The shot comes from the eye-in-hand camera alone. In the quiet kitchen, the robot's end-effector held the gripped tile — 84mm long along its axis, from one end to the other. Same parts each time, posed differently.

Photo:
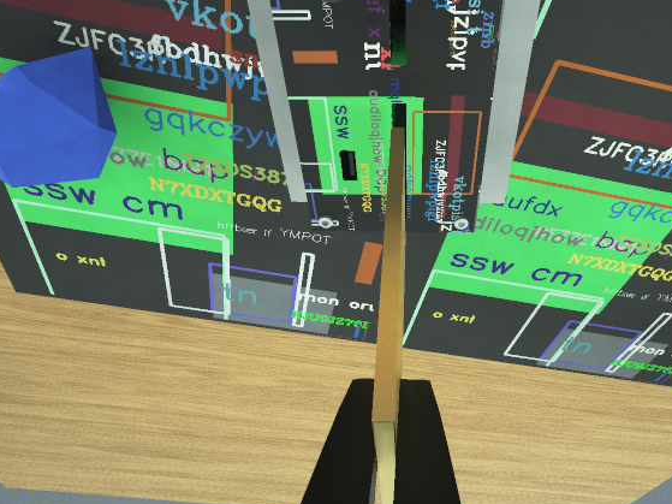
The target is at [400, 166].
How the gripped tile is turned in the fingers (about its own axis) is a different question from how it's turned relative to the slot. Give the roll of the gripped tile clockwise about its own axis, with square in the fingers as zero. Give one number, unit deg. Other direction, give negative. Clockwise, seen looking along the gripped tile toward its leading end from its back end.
0
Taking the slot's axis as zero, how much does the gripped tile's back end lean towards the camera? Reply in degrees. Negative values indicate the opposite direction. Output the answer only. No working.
0
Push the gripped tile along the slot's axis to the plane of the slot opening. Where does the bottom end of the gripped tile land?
[400, 166]

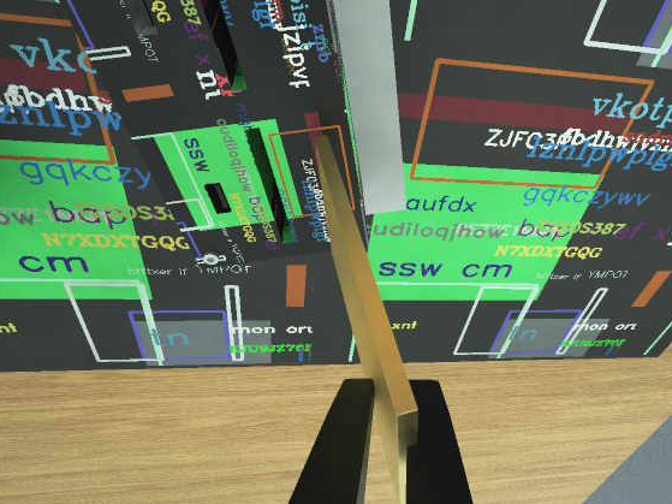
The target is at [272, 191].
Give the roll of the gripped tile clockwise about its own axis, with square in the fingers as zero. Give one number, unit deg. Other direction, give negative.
0
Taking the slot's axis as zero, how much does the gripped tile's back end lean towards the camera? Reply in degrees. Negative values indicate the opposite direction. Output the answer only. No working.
+2
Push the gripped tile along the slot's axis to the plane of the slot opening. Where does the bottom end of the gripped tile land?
[329, 187]

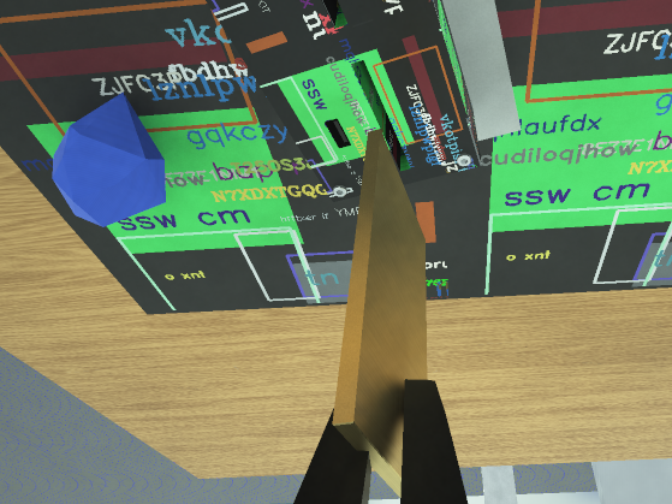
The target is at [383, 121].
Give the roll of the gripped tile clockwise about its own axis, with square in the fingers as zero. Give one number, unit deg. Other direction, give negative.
-17
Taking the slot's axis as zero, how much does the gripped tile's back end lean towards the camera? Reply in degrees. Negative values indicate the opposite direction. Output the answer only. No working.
+4
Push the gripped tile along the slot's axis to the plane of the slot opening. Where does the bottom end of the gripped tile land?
[399, 134]

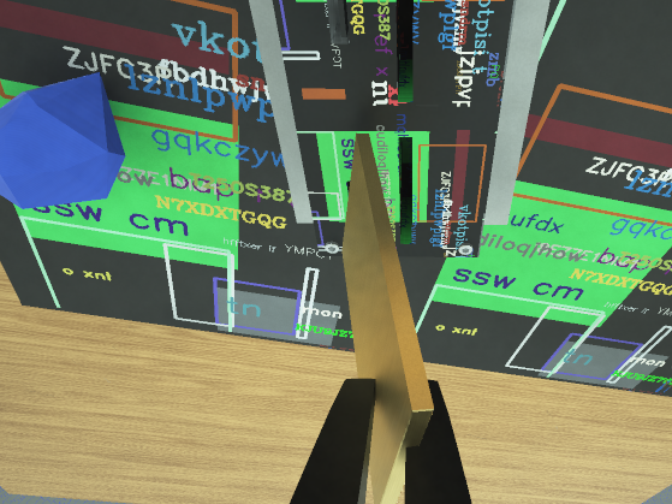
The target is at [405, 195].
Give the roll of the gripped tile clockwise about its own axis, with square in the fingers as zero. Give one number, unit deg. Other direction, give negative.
+10
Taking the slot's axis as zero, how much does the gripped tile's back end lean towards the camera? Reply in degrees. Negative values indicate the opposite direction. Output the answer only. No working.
+3
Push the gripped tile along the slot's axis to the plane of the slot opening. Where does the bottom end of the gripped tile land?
[356, 179]

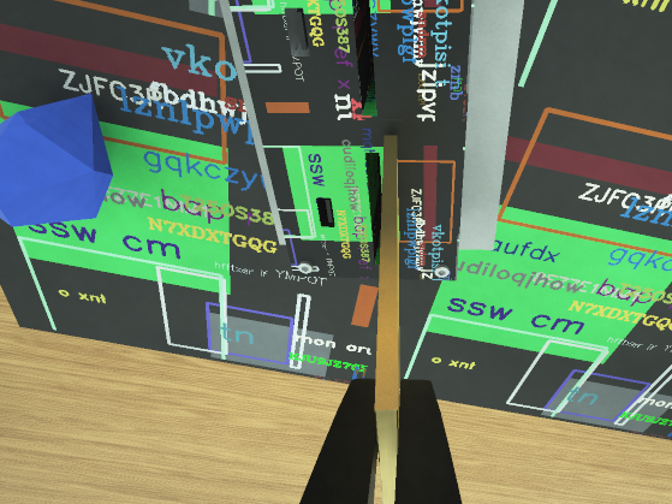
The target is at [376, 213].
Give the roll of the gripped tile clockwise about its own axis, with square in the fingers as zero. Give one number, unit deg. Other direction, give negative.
0
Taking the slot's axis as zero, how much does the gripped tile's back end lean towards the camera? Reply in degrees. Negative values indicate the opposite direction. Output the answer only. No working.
0
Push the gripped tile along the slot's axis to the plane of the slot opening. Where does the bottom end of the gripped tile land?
[392, 197]

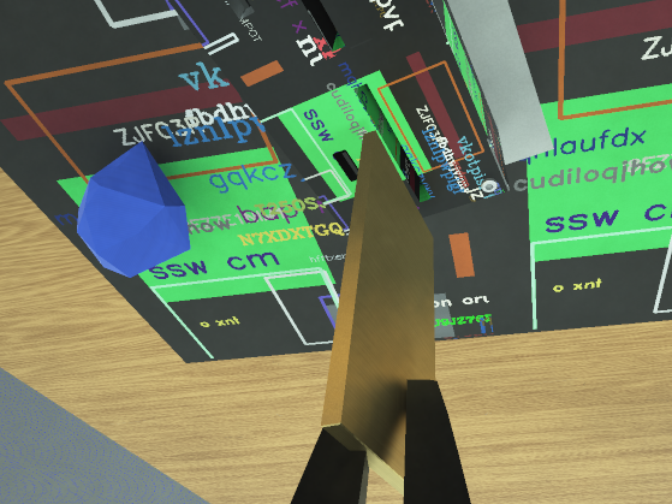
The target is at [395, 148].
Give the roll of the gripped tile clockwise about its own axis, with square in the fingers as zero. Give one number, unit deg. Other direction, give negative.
-22
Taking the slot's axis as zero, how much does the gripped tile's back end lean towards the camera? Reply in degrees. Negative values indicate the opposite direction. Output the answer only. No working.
0
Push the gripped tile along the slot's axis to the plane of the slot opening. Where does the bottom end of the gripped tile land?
[402, 172]
